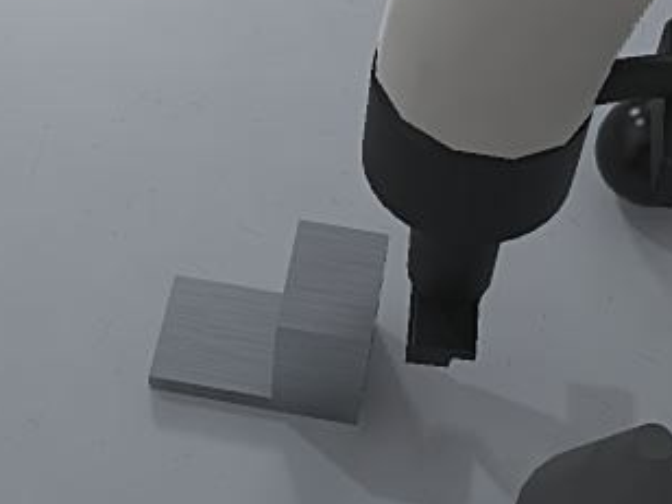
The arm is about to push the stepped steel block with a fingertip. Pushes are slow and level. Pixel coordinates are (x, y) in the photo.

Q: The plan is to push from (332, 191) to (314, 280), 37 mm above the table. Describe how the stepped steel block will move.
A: It slides along with almost no turn.
